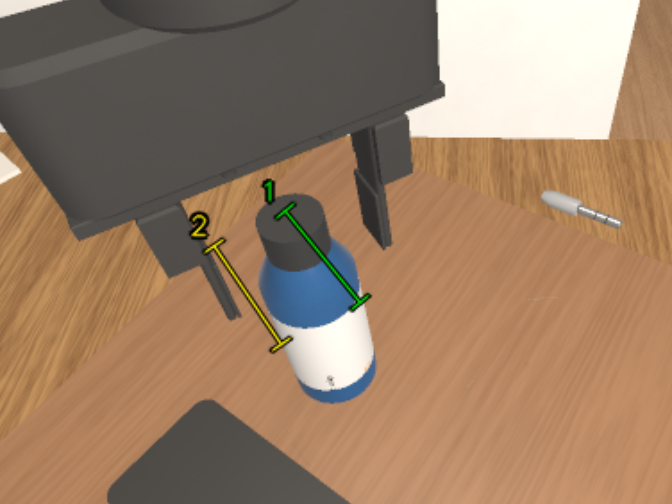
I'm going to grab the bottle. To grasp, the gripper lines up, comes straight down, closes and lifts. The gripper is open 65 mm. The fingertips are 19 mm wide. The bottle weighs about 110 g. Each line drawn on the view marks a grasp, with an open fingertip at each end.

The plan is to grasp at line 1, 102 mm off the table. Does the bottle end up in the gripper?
Yes
